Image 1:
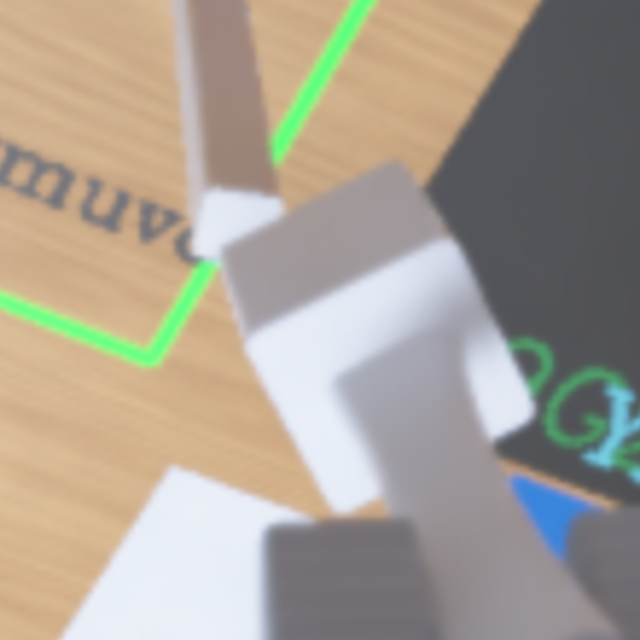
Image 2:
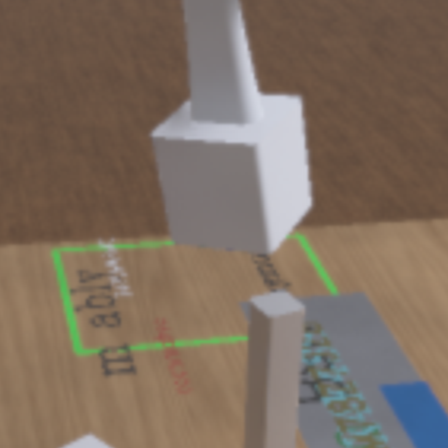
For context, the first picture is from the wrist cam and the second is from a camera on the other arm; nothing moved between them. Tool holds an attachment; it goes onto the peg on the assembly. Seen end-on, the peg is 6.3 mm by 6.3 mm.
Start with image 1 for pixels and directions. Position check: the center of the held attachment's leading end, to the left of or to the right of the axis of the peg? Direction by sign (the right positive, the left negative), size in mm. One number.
7.7
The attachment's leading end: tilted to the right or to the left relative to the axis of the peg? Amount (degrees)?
5.7° left
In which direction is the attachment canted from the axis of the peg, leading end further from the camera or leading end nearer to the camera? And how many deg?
7.5° further
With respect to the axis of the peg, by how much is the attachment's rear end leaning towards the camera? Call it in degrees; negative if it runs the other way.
7.5
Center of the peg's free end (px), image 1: (238, 227)
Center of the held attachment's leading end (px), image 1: (349, 286)
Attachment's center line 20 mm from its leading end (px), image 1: (405, 405)
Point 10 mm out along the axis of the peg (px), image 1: (246, 295)
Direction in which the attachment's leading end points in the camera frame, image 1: [-0.08, -0.31, 0.95]
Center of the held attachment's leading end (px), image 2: (242, 224)
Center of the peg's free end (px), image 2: (277, 303)
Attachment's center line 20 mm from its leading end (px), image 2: (223, 88)
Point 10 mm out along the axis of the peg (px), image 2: (280, 240)
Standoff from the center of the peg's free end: 9.5 mm
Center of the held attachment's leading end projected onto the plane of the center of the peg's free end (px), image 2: (240, 283)
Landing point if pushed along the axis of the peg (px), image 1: (335, 222)
